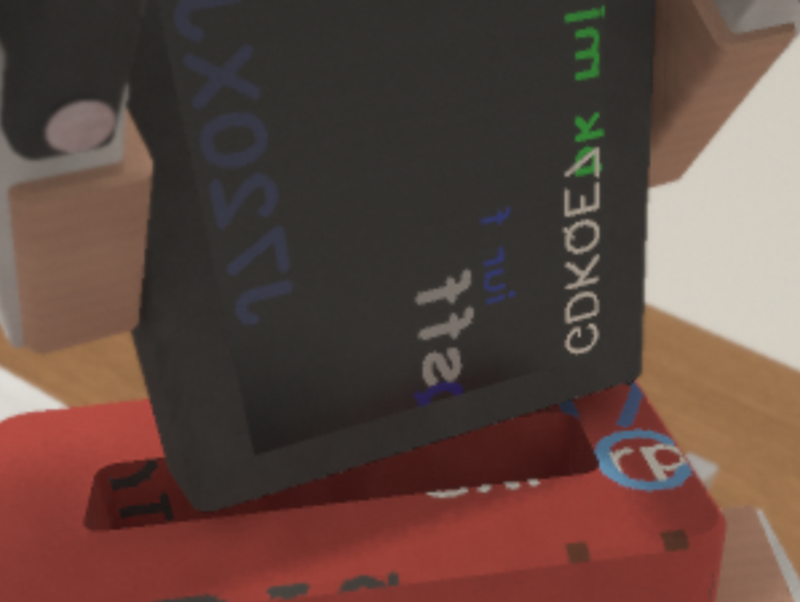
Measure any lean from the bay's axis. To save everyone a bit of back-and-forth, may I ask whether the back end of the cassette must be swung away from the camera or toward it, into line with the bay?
Toward

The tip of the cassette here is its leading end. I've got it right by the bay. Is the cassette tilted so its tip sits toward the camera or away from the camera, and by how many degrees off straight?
Tip toward the camera, 2°

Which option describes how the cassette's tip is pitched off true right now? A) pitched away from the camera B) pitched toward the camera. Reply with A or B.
B

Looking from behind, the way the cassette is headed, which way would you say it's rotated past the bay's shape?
Counterclockwise.

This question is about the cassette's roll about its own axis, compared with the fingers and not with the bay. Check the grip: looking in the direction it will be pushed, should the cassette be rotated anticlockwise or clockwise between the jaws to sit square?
It should be rotated anticlockwise between the jaws.

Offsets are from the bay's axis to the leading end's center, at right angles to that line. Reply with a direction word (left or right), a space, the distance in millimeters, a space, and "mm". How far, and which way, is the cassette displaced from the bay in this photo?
right 8.8 mm

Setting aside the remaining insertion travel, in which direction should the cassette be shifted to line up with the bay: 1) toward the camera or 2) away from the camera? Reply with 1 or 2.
1

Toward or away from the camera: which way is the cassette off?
Away from the camera

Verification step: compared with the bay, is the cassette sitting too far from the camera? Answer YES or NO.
YES
